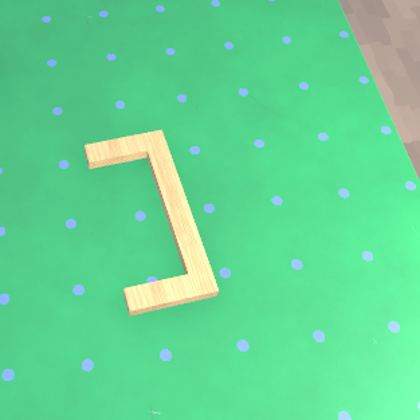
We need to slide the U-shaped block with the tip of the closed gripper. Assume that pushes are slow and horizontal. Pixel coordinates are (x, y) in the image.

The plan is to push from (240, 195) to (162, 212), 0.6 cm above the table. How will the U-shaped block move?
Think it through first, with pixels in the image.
In the image, it goes mostly left.
The center of mass is at (160, 213).
The push's line passes through the center of mass.
Pushing left, through the center of mass, slides it with almost no turn.
Answer: It slides along with almost no turn.
